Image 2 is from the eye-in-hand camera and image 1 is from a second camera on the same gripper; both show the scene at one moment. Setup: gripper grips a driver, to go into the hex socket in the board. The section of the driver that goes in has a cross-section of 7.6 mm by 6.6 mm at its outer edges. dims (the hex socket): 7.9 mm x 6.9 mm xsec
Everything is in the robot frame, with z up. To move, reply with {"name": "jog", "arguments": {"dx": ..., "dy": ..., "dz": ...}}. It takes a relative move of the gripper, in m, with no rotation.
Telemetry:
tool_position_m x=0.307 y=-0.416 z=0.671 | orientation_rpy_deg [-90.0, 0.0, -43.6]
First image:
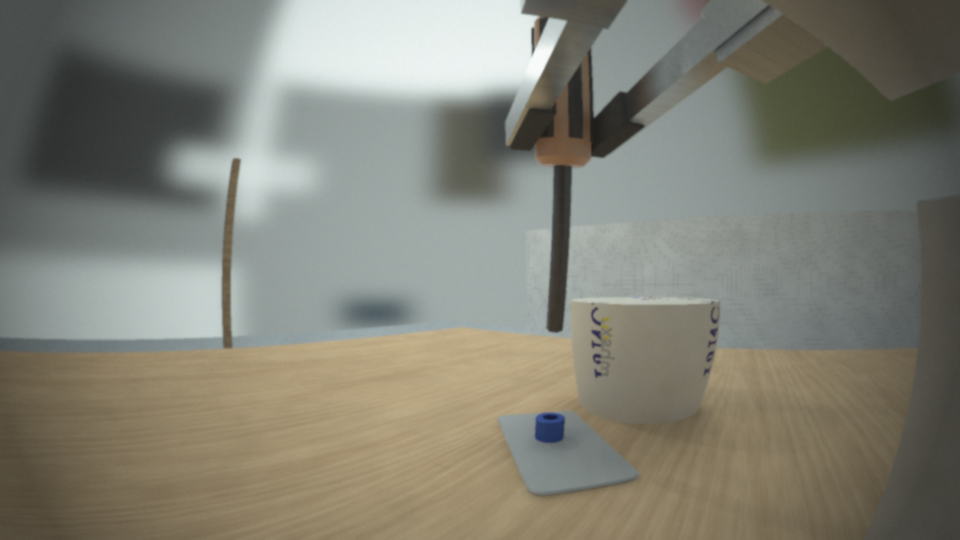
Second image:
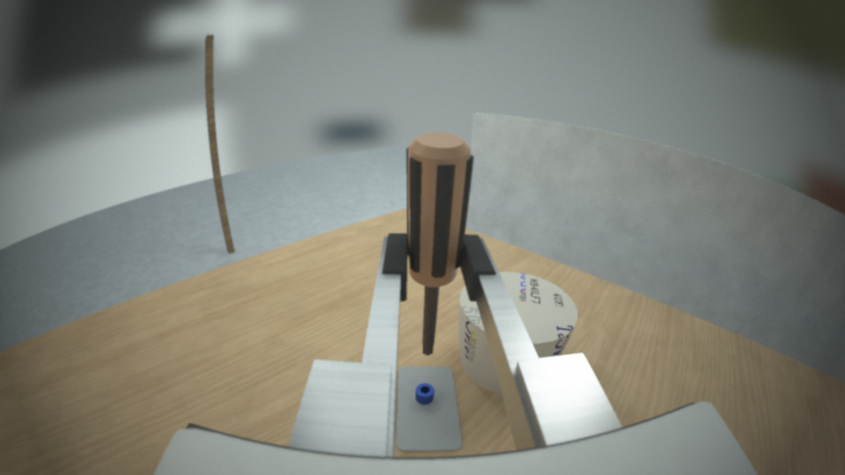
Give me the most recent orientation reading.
[-90.0, 0.0, -43.6]

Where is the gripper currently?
x=0.307 y=-0.416 z=0.671

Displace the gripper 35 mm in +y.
{"name": "jog", "arguments": {"dx": 0.000, "dy": 0.035, "dz": 0.000}}
